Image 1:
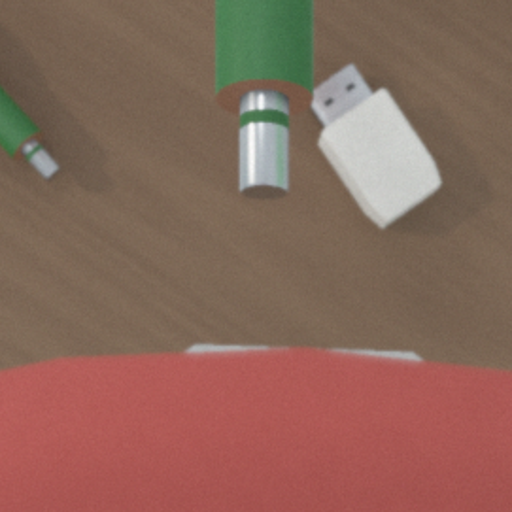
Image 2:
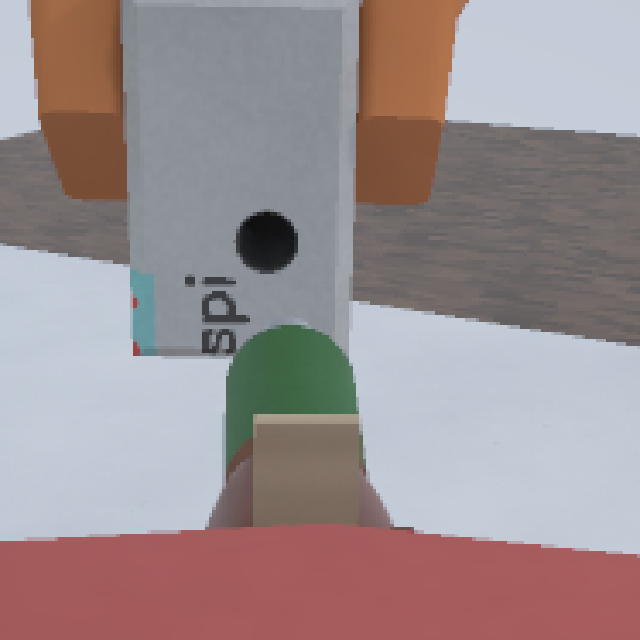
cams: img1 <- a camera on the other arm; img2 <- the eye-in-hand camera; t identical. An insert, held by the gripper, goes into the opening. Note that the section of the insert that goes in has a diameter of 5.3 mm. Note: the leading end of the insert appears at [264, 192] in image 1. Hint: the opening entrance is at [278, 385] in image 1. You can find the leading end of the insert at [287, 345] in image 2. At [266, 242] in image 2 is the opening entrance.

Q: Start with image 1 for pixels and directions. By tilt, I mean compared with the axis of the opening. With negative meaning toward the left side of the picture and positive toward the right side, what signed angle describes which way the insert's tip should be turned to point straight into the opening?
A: -2°

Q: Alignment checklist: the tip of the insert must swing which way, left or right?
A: left

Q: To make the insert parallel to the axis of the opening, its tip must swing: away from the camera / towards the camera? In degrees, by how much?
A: Towards, 1°

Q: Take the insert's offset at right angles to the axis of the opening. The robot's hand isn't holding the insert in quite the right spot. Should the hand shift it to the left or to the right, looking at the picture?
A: It should shift it to the right.

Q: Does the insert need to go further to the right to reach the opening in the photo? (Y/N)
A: Y

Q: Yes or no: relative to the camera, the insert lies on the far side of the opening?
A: Yes

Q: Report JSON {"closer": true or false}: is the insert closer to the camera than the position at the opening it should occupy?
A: {"closer": false}
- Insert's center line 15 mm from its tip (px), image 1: [264, 53]
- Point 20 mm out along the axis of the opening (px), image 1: [285, 196]
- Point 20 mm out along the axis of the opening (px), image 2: [260, 316]
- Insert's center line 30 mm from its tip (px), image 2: [295, 486]
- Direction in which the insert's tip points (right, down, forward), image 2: [-0.02, -0.54, 0.84]
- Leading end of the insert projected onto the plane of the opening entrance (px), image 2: [291, 265]
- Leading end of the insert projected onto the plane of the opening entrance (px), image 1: [256, 387]

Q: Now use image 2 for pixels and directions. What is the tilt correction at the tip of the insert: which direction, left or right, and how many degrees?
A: Right, 2°

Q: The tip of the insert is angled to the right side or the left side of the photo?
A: It is angled to the left side.
